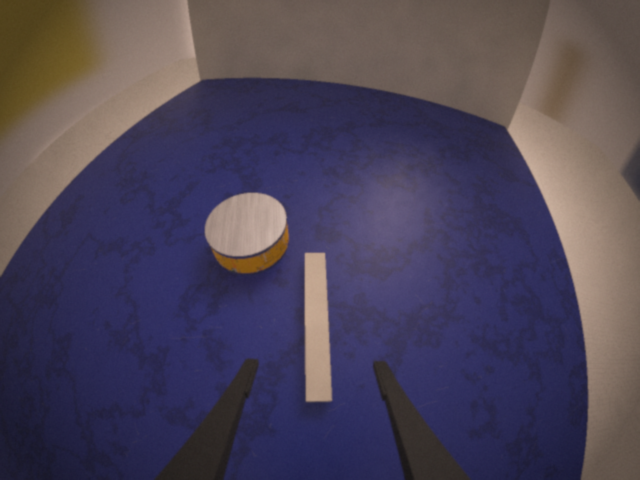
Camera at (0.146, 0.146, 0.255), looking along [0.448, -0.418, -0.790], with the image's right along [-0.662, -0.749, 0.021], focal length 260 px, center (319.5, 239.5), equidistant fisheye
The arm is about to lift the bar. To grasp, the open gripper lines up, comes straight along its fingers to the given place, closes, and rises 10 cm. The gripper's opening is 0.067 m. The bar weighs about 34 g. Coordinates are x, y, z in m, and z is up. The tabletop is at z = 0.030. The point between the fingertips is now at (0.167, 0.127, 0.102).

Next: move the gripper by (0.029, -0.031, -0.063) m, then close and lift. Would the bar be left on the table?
No

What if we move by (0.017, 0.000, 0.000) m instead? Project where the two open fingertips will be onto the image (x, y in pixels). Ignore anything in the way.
(242, 340) and (353, 344)

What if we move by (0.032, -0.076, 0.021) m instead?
(321, 240) and (419, 242)

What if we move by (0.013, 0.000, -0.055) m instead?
(263, 362) and (347, 365)

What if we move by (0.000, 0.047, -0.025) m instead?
(212, 406) and (312, 416)
